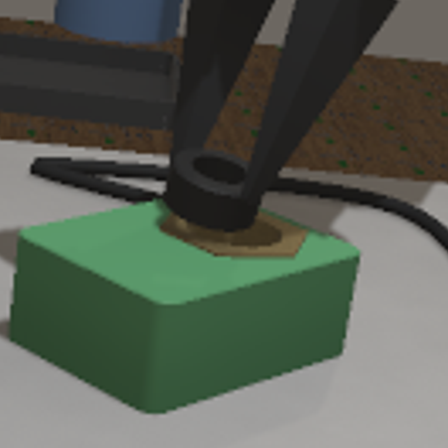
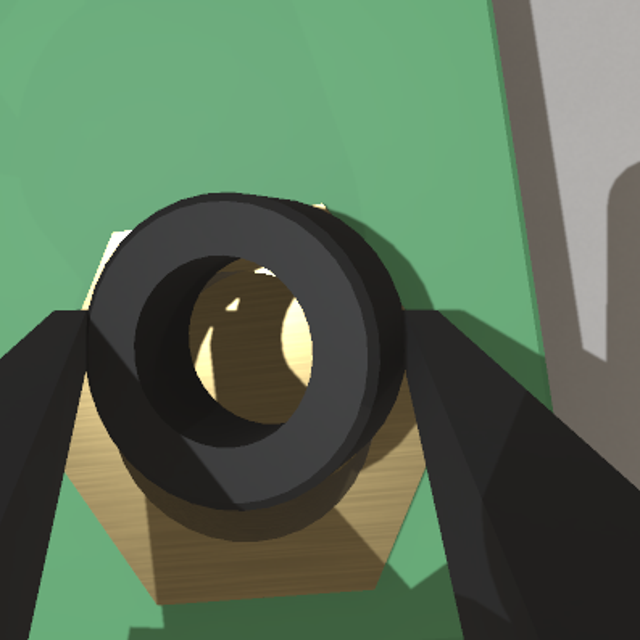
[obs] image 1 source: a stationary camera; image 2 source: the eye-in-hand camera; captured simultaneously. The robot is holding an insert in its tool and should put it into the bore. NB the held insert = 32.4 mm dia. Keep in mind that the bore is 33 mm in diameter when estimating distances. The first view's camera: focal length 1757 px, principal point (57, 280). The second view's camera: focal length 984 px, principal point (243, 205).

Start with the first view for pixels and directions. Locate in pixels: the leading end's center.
(209, 207)

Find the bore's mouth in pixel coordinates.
(234, 229)

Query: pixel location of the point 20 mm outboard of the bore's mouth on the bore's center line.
(243, 173)

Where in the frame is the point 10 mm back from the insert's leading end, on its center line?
(216, 181)

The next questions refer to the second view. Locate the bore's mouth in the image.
(239, 405)

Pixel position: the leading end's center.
(266, 338)

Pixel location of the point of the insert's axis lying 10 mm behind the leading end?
(235, 347)

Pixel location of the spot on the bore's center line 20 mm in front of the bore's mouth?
(204, 435)

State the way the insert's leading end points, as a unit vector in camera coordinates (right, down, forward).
[0.35, 0.04, 0.94]

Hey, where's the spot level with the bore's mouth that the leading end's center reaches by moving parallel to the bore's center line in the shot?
(275, 333)

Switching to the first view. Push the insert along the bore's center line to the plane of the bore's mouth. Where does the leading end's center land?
(206, 228)

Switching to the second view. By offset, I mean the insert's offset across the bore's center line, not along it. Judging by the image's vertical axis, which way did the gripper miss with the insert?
Up

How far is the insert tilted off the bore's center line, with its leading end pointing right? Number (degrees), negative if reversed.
+10

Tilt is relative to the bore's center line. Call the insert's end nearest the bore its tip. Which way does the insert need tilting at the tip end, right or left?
Left
